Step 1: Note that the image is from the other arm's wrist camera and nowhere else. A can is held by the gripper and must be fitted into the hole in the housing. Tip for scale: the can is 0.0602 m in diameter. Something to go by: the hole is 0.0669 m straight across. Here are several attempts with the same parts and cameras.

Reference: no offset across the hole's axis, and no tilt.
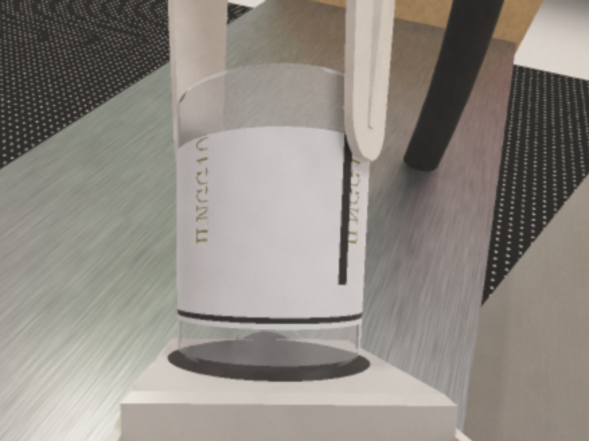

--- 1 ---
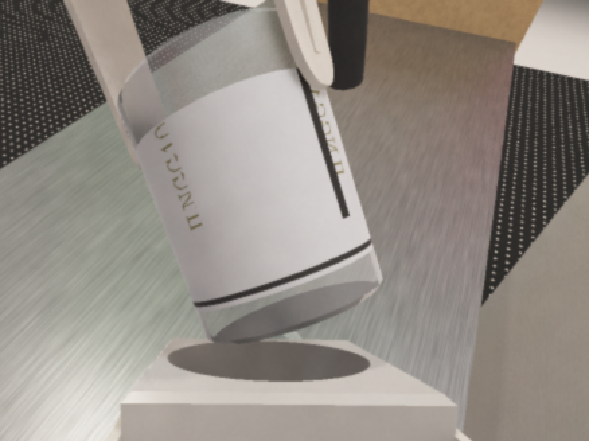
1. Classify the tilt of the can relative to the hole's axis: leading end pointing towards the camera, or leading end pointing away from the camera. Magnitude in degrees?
away, 6 degrees

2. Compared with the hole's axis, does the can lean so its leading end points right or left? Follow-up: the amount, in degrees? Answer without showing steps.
right, 20 degrees

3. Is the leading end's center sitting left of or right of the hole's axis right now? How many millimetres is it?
right, 8.2 mm
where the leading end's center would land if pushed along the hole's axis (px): (290, 356)

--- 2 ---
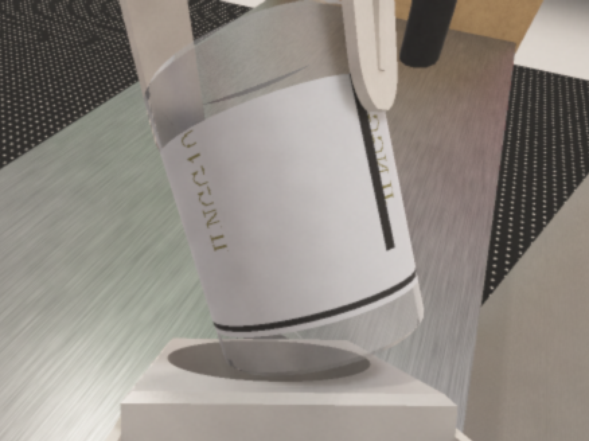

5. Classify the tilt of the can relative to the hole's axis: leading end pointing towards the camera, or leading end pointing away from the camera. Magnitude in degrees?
away, 9 degrees

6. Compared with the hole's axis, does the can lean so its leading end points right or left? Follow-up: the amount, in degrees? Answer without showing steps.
right, 16 degrees

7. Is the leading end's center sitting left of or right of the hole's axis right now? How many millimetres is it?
right, 16.7 mm
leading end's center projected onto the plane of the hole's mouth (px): (318, 364)

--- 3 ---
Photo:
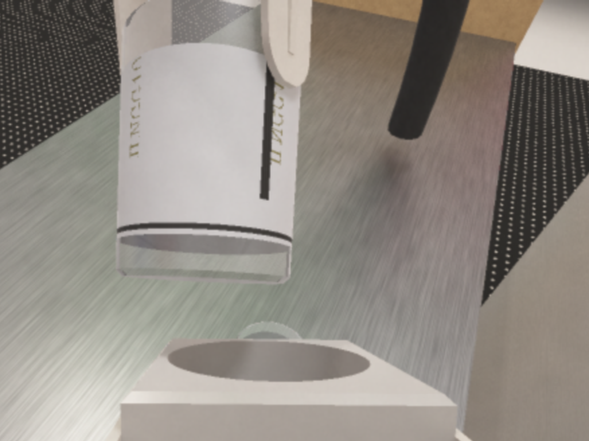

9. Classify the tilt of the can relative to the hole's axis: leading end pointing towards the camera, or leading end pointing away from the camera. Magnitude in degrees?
towards, 3 degrees

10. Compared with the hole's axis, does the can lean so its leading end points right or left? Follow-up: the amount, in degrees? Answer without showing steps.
left, 2 degrees

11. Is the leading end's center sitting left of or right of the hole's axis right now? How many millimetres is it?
left, 22.2 mm

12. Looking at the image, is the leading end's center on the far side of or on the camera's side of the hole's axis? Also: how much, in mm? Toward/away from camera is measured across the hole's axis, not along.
far side, 8.5 mm
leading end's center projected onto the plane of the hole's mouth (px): (203, 350)

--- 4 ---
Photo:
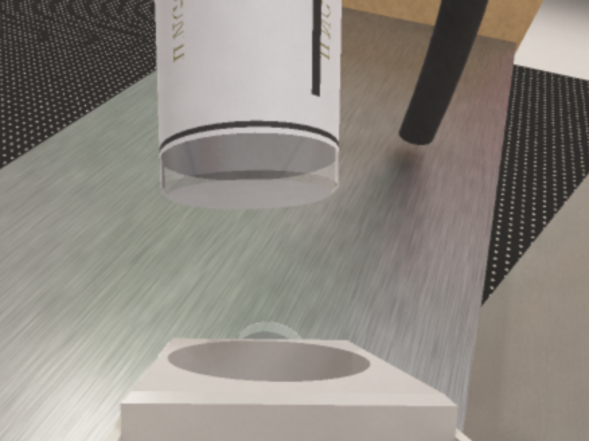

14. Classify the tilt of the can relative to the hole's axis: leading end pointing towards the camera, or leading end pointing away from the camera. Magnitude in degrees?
0 degrees

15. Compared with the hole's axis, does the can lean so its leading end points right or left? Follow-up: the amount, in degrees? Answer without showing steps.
right, 1 degree

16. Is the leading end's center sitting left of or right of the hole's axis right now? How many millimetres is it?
left, 7.3 mm
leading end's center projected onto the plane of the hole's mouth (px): (245, 350)

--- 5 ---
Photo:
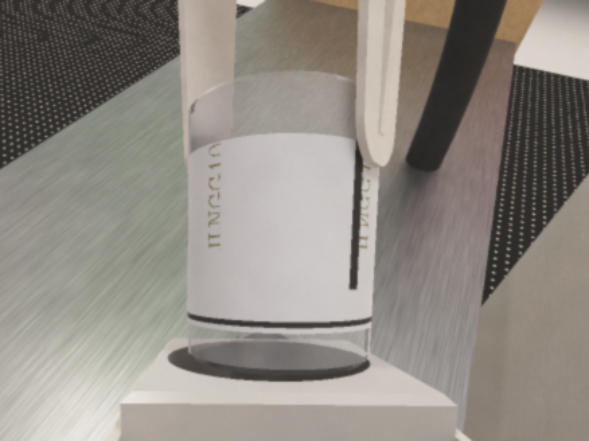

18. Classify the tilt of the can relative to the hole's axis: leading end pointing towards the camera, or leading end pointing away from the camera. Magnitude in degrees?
0 degrees

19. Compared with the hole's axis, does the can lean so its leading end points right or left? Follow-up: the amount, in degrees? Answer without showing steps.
0 degrees

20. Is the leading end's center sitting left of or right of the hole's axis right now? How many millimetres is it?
right, 3.2 mm
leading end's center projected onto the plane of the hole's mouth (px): (276, 355)

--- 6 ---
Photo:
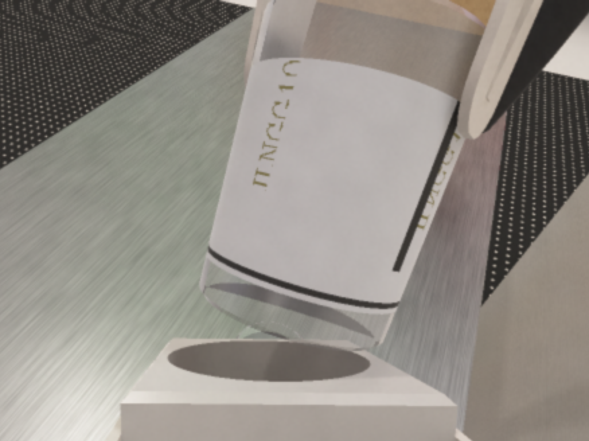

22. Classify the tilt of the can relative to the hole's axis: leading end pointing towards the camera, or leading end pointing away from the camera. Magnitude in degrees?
away, 11 degrees

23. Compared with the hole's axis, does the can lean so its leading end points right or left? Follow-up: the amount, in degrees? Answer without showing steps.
left, 15 degrees

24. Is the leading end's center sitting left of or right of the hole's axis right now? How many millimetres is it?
right, 6.9 mm
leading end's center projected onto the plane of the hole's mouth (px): (287, 359)

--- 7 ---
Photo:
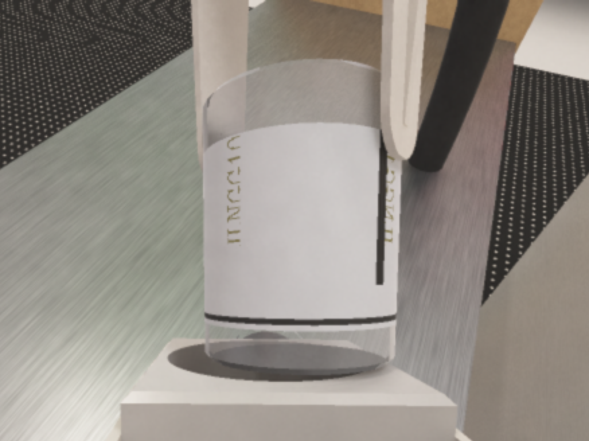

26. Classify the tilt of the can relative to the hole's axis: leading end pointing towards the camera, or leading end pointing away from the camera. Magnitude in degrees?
towards, 1 degree

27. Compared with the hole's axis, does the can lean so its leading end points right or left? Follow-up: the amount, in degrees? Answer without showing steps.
right, 1 degree

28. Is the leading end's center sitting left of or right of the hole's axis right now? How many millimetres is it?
right, 9.9 mm
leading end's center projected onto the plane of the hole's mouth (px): (296, 359)
